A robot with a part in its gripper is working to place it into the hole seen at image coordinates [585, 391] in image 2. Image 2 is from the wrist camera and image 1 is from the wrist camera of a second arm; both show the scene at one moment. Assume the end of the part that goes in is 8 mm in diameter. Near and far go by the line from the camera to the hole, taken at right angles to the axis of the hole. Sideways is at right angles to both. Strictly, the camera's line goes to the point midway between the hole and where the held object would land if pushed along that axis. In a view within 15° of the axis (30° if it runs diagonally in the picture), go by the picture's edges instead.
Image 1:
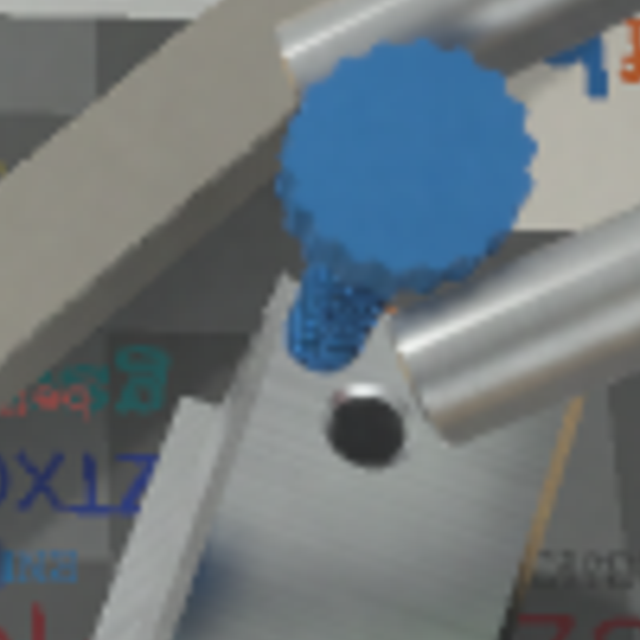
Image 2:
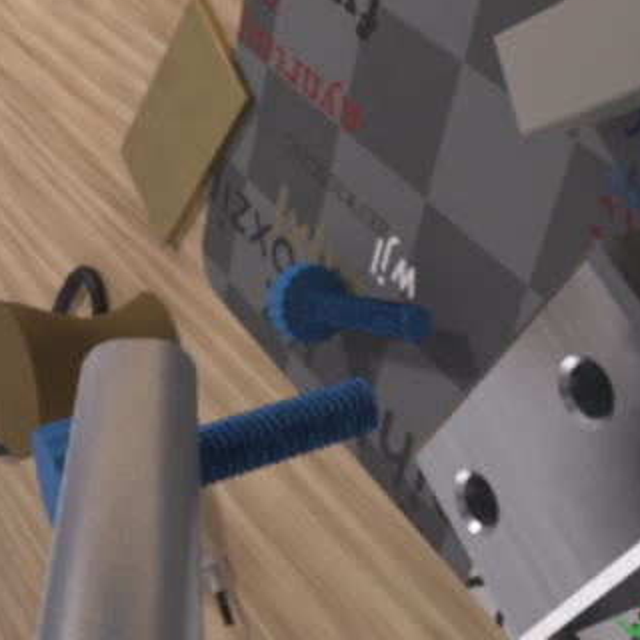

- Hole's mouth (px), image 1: (370, 426)
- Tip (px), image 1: (323, 335)
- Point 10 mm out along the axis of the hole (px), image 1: (395, 383)
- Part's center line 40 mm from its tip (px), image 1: (401, 175)
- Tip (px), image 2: (365, 403)
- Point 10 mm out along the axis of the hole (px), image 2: (531, 408)
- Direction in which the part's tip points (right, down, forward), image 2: [0.93, -0.22, 0.31]
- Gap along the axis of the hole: 28 mm
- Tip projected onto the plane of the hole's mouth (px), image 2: (519, 362)
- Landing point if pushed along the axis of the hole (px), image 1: (260, 457)
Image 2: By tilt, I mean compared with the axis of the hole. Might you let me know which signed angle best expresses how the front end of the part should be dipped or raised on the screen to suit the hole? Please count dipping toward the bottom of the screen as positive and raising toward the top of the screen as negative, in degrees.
+2°
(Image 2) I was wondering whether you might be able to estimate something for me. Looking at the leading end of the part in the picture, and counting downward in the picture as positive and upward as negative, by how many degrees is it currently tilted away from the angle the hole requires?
-2°
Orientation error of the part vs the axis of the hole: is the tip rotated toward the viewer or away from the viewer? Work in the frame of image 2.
Toward
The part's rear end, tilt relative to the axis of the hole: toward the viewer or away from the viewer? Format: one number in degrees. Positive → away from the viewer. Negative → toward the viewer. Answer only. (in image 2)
11
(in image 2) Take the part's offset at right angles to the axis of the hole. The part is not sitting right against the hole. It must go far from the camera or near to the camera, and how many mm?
Near to the camera, by 11 mm.
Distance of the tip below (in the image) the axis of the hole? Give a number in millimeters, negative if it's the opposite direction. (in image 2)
-6
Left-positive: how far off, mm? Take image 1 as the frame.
9 mm
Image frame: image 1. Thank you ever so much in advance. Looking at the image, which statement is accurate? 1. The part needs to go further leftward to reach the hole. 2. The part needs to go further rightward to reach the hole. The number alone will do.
2
